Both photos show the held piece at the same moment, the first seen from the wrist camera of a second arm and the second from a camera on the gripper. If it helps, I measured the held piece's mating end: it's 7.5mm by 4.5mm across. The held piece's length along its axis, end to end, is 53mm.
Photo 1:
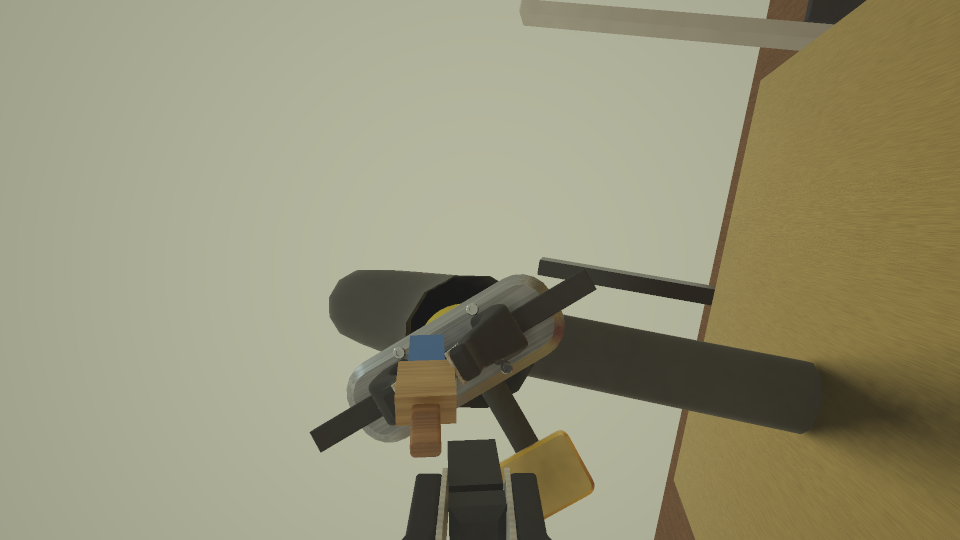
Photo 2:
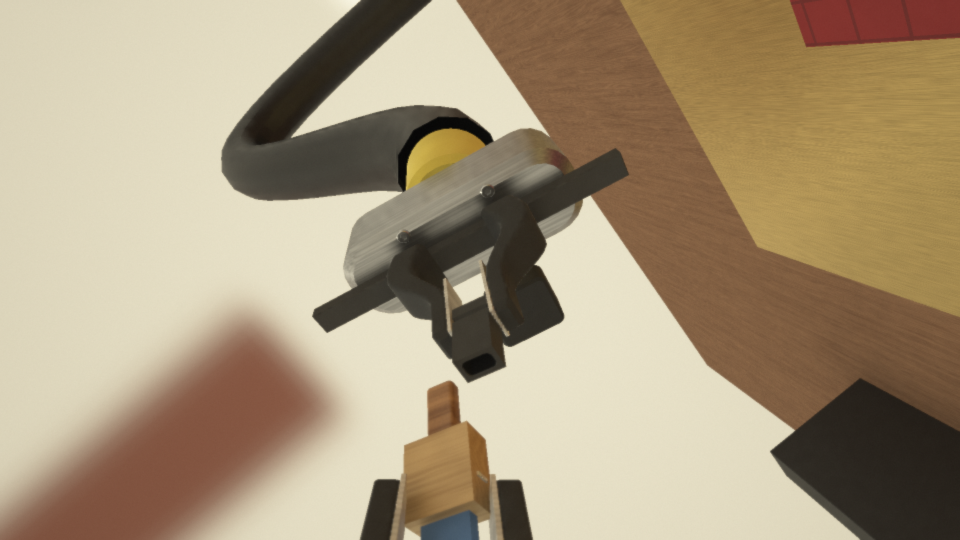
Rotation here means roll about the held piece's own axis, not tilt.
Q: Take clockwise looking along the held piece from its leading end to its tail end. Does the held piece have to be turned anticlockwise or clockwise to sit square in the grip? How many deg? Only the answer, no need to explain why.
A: 31° anticlockwise

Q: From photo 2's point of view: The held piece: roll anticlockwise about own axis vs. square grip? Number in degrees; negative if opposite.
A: 31

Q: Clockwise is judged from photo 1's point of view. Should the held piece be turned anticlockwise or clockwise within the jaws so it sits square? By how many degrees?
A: 31° anticlockwise
